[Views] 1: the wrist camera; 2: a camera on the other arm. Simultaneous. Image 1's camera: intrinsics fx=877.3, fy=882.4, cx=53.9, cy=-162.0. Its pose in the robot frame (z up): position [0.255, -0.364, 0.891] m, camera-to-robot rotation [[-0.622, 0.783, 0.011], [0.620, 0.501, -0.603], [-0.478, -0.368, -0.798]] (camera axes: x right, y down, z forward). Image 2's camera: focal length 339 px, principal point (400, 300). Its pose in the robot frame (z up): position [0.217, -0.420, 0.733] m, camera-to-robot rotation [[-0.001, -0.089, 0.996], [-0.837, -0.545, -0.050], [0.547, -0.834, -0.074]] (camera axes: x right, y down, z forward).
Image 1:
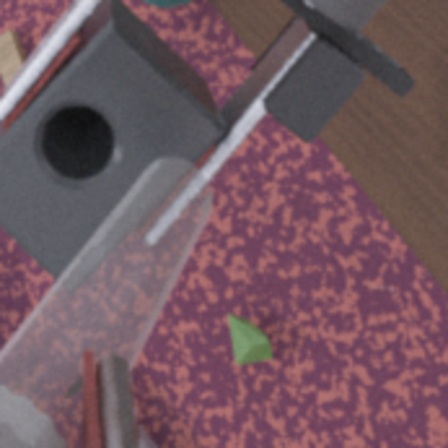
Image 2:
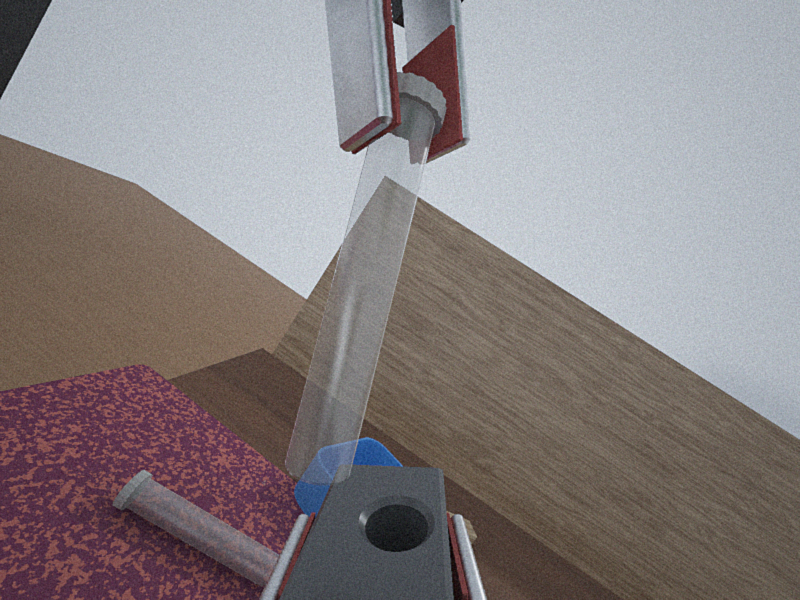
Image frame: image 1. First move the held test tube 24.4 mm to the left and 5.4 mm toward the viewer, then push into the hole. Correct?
No. Tilt the held test tube's tail end 17° to the right, pivoting on its tip. Then make that move, and guide it straight in.
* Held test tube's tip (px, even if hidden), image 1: (176, 194)
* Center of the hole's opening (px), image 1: (78, 144)
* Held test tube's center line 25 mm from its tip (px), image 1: (151, 233)
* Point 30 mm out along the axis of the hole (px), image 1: (74, 184)
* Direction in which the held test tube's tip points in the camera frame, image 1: [0.35, 0.04, 0.94]
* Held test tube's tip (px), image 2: (317, 470)
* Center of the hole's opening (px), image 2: (396, 520)
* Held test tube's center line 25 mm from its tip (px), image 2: (339, 381)
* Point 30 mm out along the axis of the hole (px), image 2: (395, 430)
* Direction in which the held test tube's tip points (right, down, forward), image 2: [-0.23, 0.97, -0.09]
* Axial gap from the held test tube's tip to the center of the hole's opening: 24.7 mm
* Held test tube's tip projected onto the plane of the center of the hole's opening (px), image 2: (319, 553)
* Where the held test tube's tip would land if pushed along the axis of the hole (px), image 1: (169, 160)

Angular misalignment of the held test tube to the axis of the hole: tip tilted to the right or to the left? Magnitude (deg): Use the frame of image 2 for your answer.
15° left

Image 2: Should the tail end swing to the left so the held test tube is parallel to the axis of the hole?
Yes

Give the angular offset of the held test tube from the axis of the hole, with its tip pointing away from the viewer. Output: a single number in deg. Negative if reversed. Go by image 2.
-9

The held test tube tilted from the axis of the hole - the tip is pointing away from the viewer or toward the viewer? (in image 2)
Toward

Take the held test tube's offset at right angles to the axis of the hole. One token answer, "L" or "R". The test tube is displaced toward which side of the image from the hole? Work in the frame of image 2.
L
